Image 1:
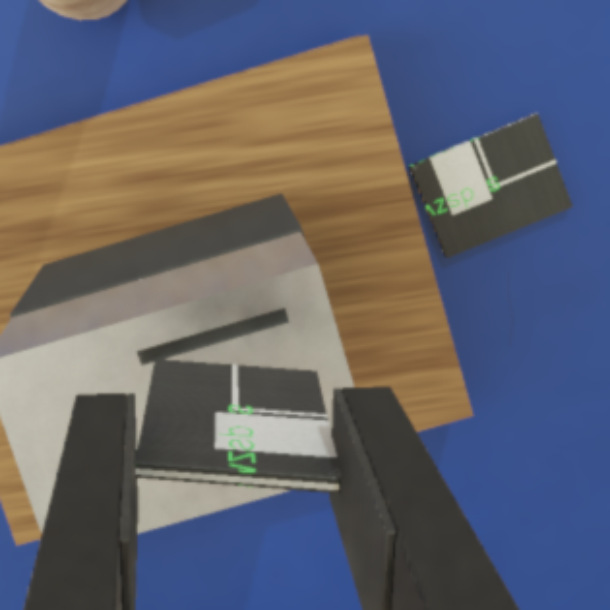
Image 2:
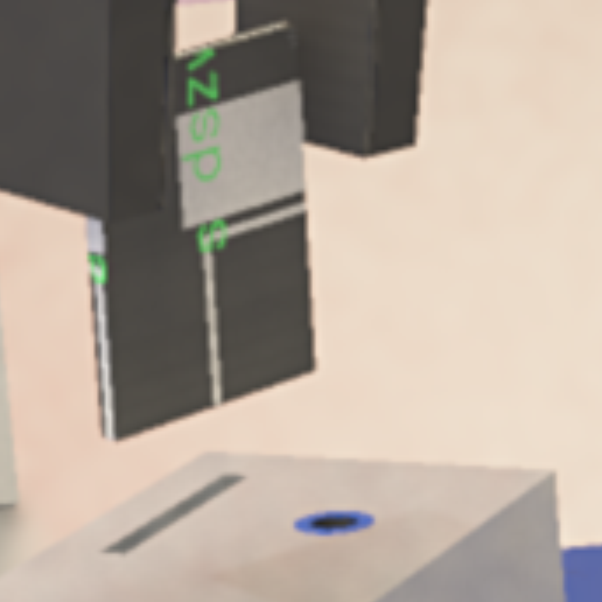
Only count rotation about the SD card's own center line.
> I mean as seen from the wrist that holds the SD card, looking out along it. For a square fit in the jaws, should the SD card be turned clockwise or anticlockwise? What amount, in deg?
Anticlockwise, 4.2 degrees
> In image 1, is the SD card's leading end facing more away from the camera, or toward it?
Away
